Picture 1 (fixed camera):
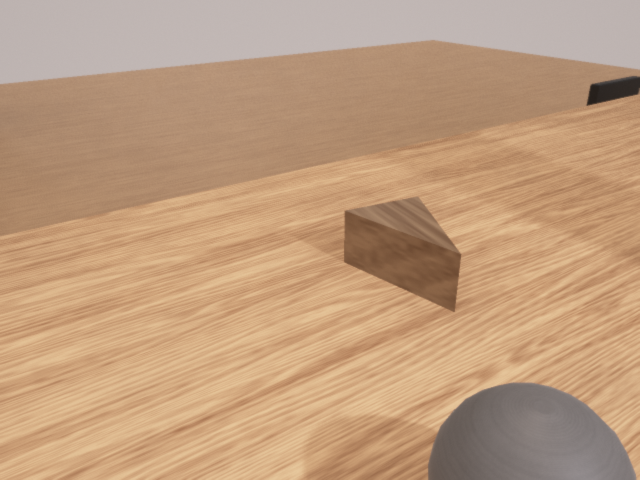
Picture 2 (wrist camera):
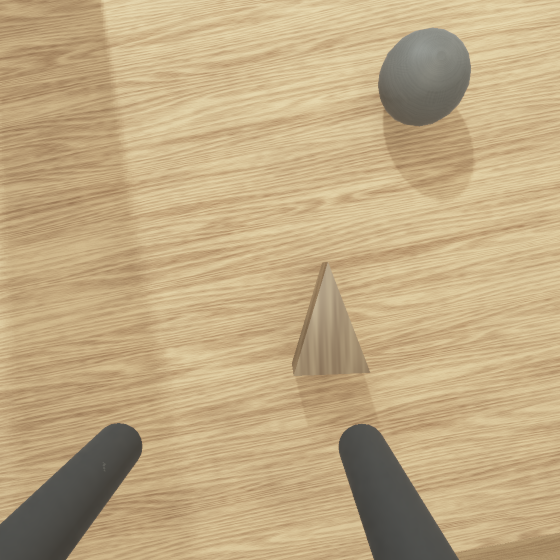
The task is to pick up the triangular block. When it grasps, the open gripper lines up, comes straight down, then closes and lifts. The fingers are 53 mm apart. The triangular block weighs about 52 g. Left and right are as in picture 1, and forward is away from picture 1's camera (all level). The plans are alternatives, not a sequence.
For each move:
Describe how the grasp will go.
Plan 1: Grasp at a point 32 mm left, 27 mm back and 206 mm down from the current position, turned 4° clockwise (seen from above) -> It's held firmly, and lifts cleanly.
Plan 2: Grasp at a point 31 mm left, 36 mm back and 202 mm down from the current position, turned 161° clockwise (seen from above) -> It's held firmly, and lifts cleanly.
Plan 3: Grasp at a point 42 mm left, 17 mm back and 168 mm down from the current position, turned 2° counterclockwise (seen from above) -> The fingers miss it, and close on air.
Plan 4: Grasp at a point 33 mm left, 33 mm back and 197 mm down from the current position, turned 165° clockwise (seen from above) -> It's held firmly, and lifts cleanly.
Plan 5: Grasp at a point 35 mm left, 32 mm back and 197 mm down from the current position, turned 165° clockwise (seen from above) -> It's held firmly, and lifts cleanly.
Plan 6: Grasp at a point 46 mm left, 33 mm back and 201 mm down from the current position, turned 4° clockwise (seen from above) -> It's held firmly, and lifts cleanly.
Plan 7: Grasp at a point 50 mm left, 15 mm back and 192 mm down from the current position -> It's held firmly, and lifts cleanly.
